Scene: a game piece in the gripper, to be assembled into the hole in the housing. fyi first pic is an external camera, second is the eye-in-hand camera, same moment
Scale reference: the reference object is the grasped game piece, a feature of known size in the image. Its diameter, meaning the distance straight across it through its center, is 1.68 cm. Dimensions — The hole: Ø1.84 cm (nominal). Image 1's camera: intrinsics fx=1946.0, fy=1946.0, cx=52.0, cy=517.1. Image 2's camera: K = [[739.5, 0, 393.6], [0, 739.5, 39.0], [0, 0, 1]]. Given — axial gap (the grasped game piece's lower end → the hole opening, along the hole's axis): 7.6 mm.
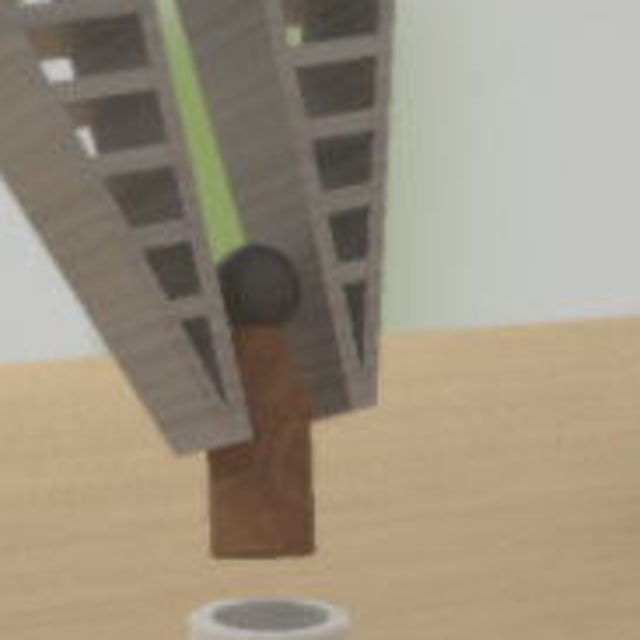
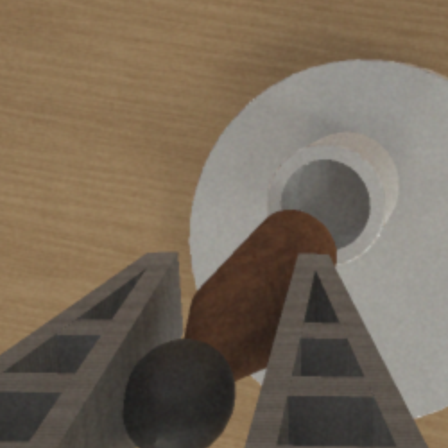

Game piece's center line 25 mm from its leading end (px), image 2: x=238, y=323
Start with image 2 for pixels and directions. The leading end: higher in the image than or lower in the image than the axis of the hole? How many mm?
7 mm lower
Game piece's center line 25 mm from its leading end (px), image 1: x=257, y=400
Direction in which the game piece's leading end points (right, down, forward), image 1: [0.02, 1.00, -0.08]
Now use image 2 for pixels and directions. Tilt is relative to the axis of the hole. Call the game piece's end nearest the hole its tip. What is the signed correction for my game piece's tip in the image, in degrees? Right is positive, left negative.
-8°
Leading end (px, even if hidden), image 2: x=296, y=249
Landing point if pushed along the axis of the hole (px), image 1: x=262, y=602
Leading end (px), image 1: x=262, y=556
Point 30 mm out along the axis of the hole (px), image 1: x=269, y=425
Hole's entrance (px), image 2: x=325, y=205
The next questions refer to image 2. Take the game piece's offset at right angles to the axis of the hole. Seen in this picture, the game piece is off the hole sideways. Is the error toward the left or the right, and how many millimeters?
Toward the left, 4 mm
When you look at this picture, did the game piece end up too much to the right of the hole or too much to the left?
left
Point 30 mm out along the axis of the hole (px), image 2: x=287, y=240
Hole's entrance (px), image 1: x=270, y=615
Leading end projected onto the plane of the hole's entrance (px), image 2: x=305, y=239
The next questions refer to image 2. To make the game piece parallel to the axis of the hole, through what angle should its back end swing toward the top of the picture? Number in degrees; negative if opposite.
14
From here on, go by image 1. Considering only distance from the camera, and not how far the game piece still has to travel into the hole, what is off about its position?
It is too far from the camera
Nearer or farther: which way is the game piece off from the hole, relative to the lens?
Farther
